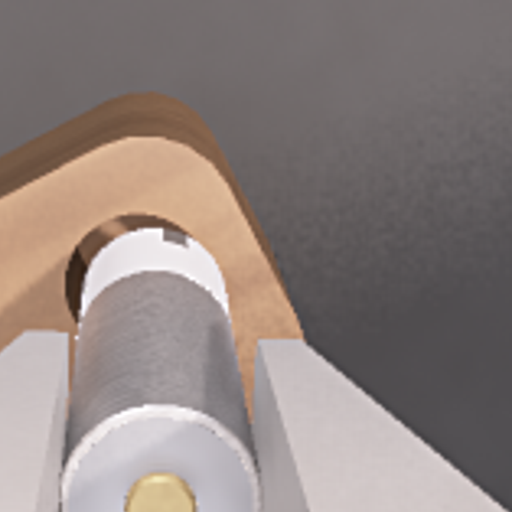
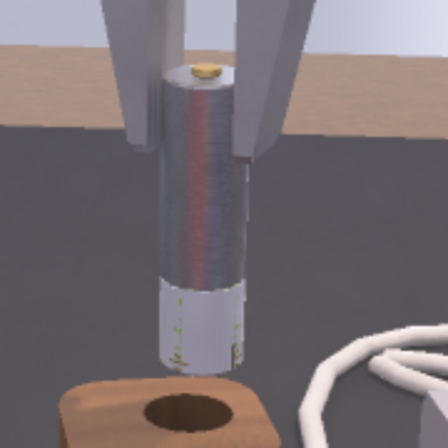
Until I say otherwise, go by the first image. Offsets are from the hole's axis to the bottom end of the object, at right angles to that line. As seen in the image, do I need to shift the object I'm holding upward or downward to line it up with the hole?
downward
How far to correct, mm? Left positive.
1.6 mm
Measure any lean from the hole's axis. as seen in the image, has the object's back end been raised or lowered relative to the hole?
it's been lowered.
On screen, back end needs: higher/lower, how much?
Higher, 2.4°
